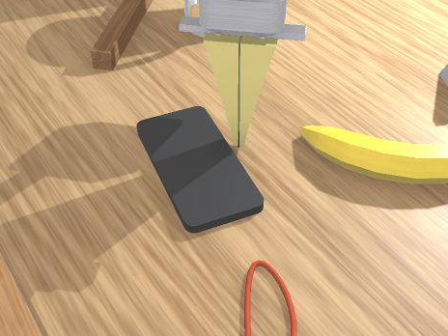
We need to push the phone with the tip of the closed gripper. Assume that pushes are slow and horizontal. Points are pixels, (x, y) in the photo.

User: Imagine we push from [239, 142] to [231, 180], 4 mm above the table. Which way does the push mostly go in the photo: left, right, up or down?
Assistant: down

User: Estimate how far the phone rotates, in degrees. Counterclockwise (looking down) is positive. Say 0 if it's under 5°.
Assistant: -15
